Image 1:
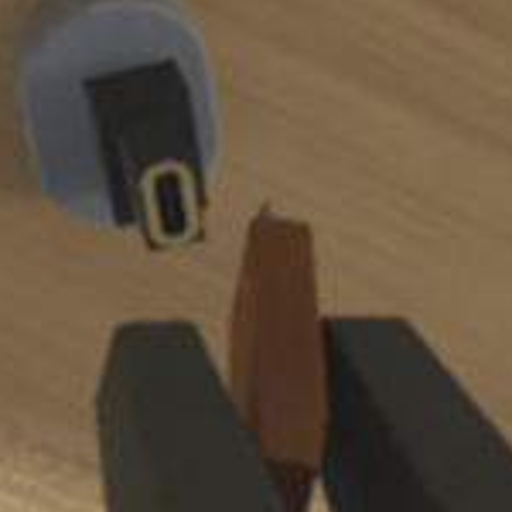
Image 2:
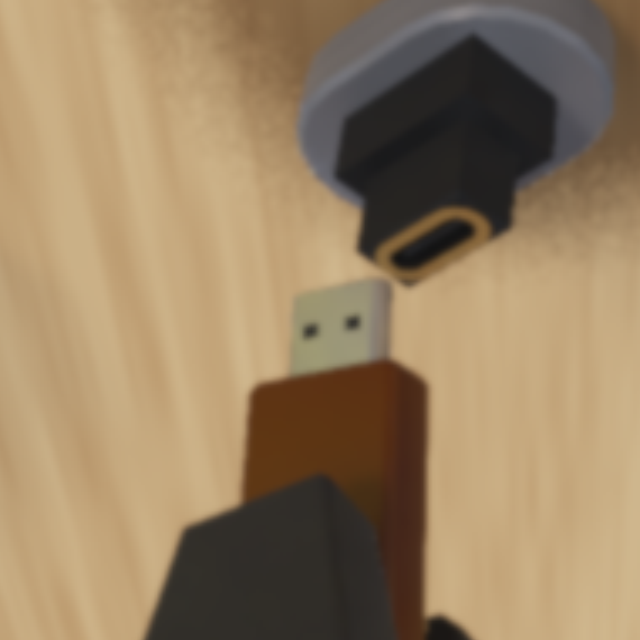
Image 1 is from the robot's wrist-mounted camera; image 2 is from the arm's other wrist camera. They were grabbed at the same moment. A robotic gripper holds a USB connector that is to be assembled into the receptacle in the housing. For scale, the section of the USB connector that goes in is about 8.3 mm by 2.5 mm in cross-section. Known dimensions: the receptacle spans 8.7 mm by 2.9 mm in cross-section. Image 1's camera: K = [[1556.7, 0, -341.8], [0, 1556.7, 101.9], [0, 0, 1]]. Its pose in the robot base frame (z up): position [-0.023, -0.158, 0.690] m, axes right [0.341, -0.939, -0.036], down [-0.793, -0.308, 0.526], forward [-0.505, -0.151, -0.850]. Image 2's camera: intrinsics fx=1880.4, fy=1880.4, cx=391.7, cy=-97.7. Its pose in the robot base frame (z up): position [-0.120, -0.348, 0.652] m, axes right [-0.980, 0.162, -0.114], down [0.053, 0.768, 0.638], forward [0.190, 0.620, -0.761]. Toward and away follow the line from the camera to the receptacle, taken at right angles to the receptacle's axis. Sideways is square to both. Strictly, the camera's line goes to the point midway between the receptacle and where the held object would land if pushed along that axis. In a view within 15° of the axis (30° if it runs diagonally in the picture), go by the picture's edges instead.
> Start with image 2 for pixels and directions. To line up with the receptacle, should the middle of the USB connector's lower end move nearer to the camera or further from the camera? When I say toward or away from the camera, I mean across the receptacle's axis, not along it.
Further
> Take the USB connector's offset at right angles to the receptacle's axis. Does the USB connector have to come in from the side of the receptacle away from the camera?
No
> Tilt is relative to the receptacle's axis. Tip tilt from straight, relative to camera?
15° toward the camera.
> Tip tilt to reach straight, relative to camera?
15° away from the camera.
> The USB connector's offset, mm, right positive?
-6 mm
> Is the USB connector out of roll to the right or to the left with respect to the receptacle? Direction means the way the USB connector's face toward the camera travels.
Right
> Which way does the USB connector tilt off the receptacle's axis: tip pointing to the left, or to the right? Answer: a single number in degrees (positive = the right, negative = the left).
-6
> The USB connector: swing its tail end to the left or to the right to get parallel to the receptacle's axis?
Left
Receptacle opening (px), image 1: (170, 204)
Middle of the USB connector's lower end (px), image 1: (268, 234)
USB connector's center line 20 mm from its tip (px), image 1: (272, 354)
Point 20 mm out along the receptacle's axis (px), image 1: (223, 330)
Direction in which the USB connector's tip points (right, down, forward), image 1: [0.31, -0.44, 0.84]
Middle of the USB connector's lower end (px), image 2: (343, 289)
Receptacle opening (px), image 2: (432, 244)
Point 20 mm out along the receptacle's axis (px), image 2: (404, 466)
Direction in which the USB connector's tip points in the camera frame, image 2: [0.03, -0.83, 0.56]
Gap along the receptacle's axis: 9 mm
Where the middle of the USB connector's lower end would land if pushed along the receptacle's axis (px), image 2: (358, 199)
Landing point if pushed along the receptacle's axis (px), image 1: (243, 183)
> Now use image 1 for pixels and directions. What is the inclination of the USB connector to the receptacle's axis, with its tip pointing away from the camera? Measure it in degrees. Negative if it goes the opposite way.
11
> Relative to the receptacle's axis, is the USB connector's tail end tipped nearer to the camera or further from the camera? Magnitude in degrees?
Nearer, 11°
